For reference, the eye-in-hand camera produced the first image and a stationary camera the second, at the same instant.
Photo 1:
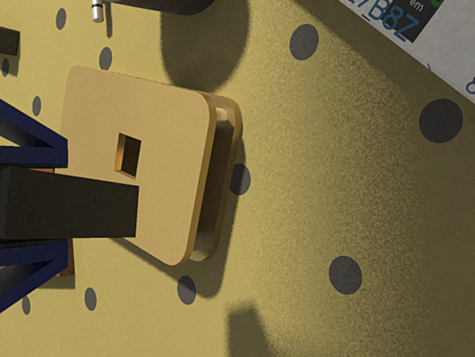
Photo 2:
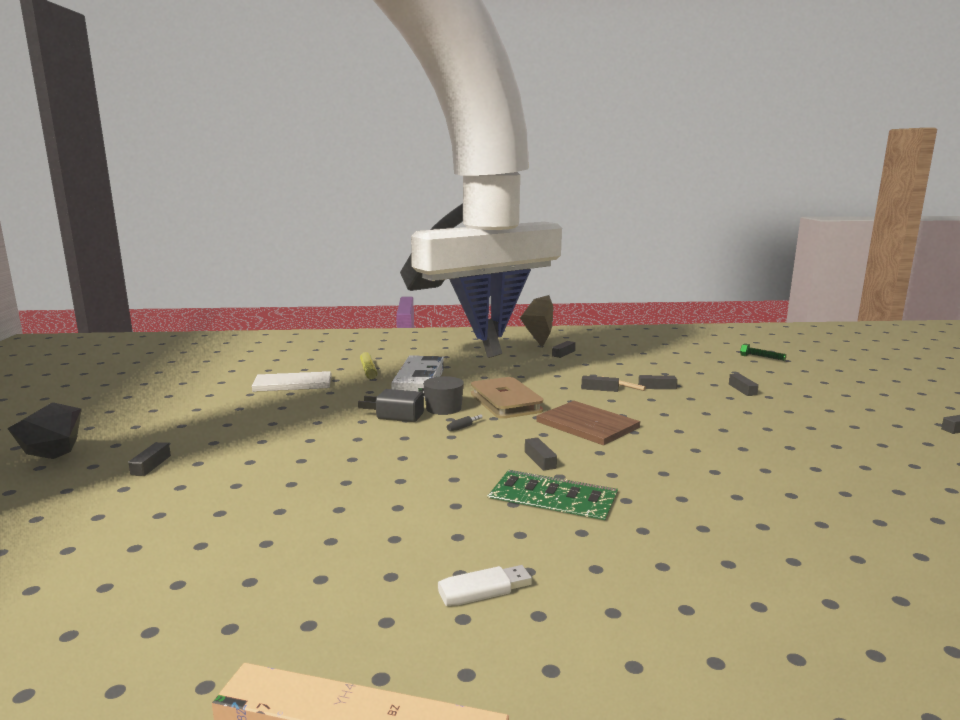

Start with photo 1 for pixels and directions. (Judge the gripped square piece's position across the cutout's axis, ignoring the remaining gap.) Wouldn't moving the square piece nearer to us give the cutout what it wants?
No

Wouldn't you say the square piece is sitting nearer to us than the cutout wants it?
Yes

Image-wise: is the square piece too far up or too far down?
Too far down

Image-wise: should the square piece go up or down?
Up

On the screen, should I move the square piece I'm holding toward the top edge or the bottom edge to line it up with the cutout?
top

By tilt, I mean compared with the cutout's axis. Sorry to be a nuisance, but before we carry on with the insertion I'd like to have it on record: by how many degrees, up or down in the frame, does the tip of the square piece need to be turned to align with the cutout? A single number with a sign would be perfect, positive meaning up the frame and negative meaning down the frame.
+5.5°

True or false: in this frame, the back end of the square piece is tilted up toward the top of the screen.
True

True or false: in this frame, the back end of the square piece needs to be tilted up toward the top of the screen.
False

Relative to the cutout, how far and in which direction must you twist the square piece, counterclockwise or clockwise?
Twist it 15.0° clockwise.

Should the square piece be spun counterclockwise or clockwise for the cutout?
Clockwise

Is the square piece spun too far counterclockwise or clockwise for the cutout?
Counterclockwise

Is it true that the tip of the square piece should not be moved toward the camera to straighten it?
No

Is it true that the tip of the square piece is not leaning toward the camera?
Yes
